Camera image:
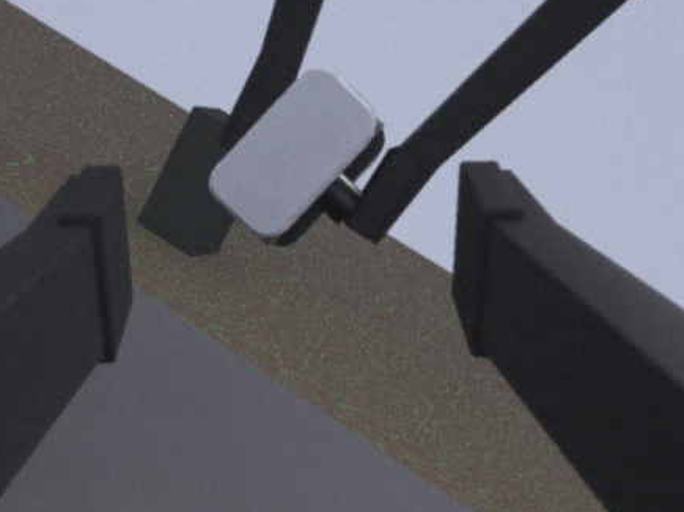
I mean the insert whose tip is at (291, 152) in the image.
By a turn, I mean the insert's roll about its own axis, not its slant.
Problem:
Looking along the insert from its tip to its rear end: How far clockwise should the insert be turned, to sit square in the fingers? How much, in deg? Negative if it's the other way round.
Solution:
-11

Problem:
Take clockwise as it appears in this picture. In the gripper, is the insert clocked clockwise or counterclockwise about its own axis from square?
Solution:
clockwise
